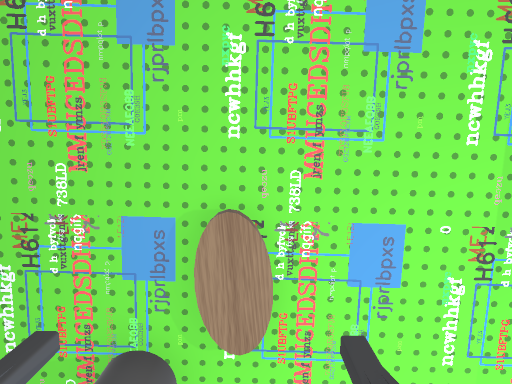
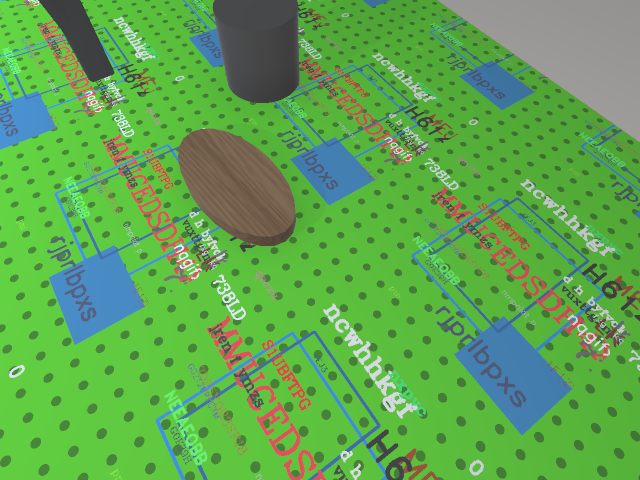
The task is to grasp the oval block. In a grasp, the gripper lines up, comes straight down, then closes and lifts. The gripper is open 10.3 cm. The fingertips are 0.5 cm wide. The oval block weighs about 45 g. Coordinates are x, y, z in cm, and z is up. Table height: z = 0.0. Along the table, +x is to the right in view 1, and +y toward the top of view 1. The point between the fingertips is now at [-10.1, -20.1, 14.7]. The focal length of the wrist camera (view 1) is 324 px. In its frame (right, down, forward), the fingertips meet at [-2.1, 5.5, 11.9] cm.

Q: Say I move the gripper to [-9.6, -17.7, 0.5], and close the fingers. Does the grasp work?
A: No.

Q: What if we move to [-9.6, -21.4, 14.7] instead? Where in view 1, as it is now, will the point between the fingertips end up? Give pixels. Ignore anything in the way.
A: [214, 375]

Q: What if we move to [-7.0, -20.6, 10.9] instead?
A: [278, 307]

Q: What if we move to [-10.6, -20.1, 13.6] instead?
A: [193, 326]

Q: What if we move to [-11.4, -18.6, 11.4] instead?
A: [185, 271]

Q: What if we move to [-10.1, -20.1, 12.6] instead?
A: [208, 314]

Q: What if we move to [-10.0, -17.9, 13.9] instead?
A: [206, 277]

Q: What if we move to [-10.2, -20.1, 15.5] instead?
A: [193, 356]

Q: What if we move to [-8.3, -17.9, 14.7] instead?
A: [250, 286]
